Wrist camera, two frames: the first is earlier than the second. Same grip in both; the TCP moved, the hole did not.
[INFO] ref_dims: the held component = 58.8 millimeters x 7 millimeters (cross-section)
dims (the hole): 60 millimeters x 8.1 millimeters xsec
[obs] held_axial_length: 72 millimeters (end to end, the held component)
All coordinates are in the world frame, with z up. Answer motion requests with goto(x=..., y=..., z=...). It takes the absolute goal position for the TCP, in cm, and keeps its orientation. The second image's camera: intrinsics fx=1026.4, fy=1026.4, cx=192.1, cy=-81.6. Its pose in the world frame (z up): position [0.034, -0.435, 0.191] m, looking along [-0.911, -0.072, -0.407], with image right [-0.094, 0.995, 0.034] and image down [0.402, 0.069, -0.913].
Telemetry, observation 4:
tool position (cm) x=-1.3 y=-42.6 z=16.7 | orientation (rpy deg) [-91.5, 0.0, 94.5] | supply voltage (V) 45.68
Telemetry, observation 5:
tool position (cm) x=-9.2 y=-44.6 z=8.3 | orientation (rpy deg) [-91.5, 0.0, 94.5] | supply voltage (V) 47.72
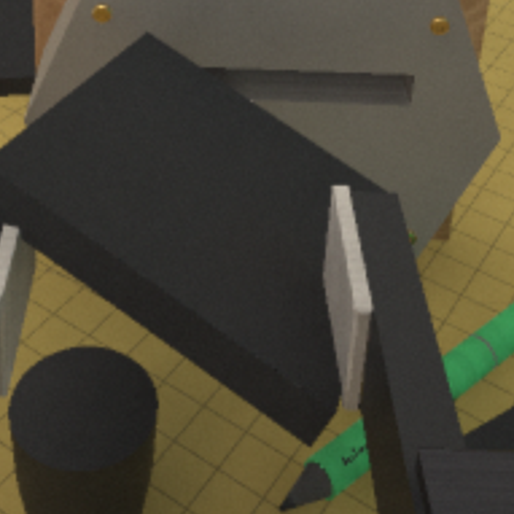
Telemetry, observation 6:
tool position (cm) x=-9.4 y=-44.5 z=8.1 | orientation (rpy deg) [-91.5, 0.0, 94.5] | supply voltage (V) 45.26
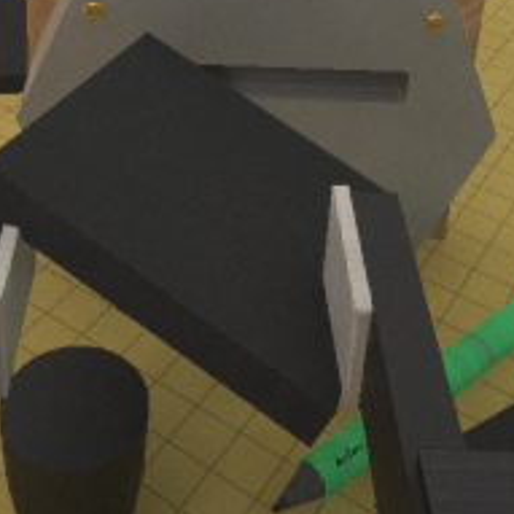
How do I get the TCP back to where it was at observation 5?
goto(x=-9.2, y=-44.6, z=8.3)
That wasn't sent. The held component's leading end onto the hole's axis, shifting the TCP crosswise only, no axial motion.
goto(x=-9.4, y=-44.2, z=8.1)
